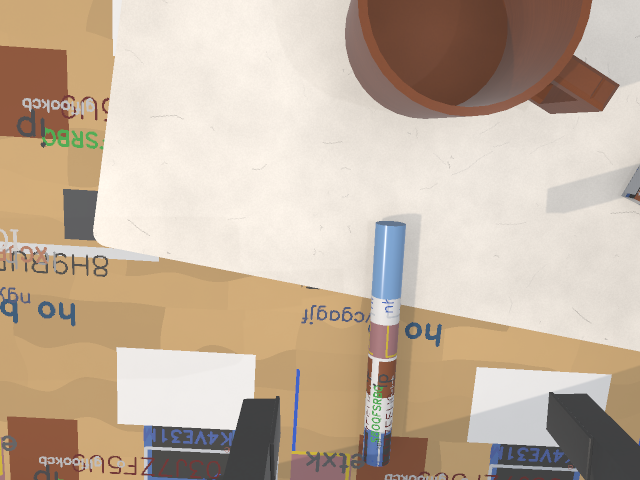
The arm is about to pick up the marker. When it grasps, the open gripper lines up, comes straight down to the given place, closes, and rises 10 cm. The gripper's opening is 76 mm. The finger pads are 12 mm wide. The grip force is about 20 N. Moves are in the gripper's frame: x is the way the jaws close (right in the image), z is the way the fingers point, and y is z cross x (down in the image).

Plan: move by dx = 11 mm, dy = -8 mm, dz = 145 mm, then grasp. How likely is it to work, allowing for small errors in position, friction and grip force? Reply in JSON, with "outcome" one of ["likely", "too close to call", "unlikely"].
{"outcome": "too close to call"}
